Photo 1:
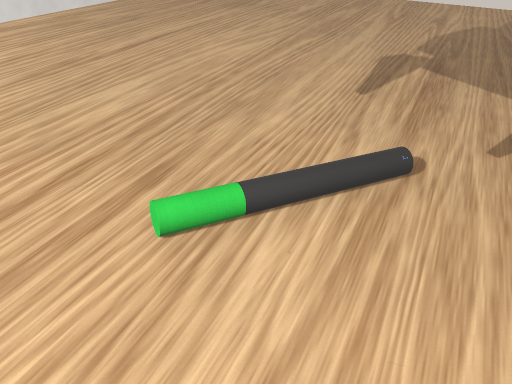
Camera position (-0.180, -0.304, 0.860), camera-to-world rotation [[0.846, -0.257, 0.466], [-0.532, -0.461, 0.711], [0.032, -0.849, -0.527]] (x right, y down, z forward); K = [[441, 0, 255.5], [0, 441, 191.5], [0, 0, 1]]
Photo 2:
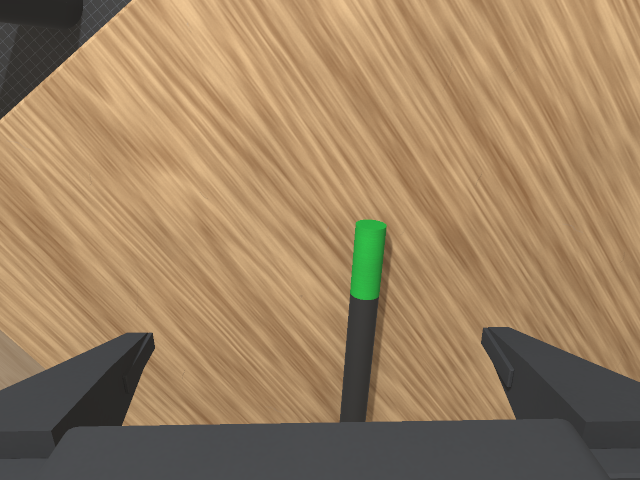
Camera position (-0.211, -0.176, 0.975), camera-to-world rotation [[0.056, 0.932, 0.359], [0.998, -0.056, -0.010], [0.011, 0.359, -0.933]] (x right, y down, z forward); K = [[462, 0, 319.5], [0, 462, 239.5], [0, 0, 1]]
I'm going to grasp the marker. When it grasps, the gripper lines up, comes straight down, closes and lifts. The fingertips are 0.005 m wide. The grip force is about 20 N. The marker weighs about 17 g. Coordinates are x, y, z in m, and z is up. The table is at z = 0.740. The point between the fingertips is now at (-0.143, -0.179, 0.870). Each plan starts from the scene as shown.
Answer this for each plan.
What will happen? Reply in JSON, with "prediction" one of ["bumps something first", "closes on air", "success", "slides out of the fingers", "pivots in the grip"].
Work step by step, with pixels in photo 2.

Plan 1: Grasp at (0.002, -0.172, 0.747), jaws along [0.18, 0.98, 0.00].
Open fingertips: (271, 419) and (408, 431)
Their height above the table: 0.007 m
Way in: clear.
The fingers overlap it by 0.010 m from their tips.
Width at the pads: 0.015 m
Once gripped, the pads press on it head-on.
Weight: about 17 g
Center of mass: (360, 339), 0.065 m horizontally from the middle of where it's gripped
The pads can hold that.
Answer: {"prediction": "success"}

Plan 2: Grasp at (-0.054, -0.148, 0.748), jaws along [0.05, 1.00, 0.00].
Open fingertips: (303, 350) and (453, 348)
Their height above the table: 0.008 m
Way in: clear.
The fingers overlap it by 0.008 m from their tips.
Width at the pads: 0.015 m
Once gripped, the pads press on it head-on.
Weight: about 17 g
Center of mass: (360, 339), 0.008 m horizontally from the middle of where it's gripped
The pads can hold that.
Answer: {"prediction": "success"}

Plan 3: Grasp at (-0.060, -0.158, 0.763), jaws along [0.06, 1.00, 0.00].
Open fingertips: (283, 356) and (442, 356)
Their height above the table: 0.023 m
Way in: clear.
Between the pads: nothing. They close 0.007 m short of it.
Answer: {"prediction": "closes on air"}

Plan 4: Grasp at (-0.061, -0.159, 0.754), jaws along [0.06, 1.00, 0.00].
Open fingertips: (282, 346) and (436, 346)
Their height above the table: 0.014 m
Way in: clear.
The fingers overlap it by 0.002 m from their tips.
They meet a corner or a slope.
That's too steep for friction to hold.
Answer: {"prediction": "slides out of the fingers"}

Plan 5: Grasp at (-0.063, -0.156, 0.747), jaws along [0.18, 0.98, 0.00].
Open fingertips: (289, 329) and (438, 343)
Their height above the table: 0.007 m
Way in: clear.
The fingers overlap it by 0.009 m from their tips.
Width at the pads: 0.015 m
Once gripped, the pads press on it head-on.
Weight: about 17 g
Center of mass: (360, 339), 0.001 m horizontally from the middle of where it's gripped
The pads can hold that.
Answer: {"prediction": "success"}

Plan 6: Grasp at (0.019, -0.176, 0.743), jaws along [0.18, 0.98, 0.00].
Open fingertips: (267, 437) and (401, 448)
Their height above the table: 0.003 m
Way in: clear.
Between the pads: nothing. They close 0.009 m to the side of it.
Answer: {"prediction": "closes on air"}
